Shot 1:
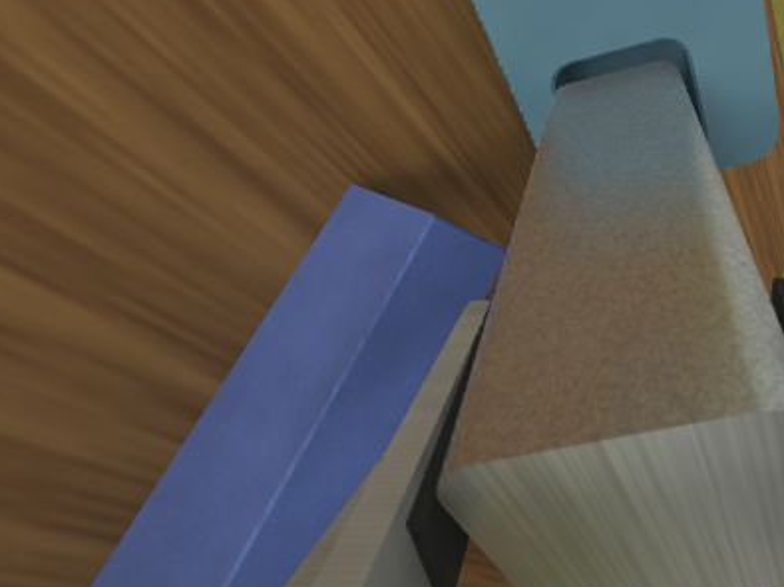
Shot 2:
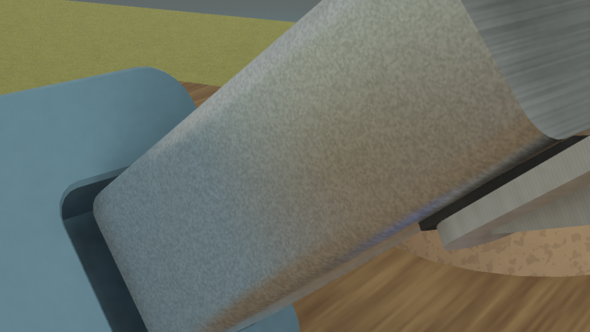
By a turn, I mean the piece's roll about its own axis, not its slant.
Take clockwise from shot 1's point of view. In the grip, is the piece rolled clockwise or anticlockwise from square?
anticlockwise
